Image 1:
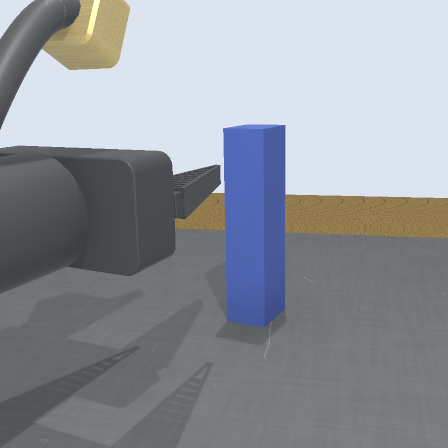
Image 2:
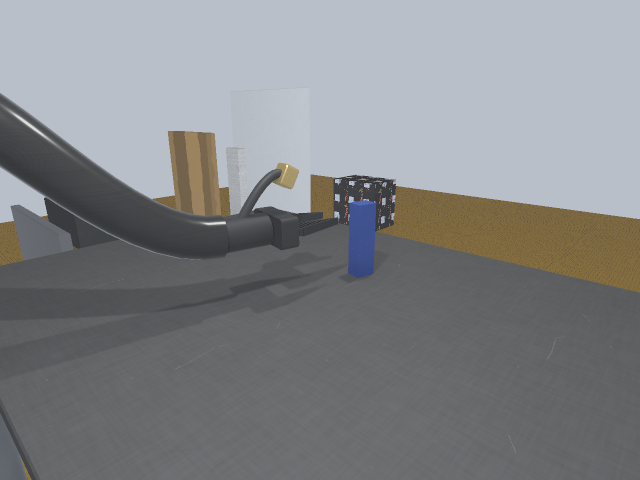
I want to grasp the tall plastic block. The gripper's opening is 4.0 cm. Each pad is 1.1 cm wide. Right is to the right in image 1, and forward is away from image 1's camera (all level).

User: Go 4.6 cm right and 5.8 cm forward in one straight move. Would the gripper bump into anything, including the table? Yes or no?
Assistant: Yes
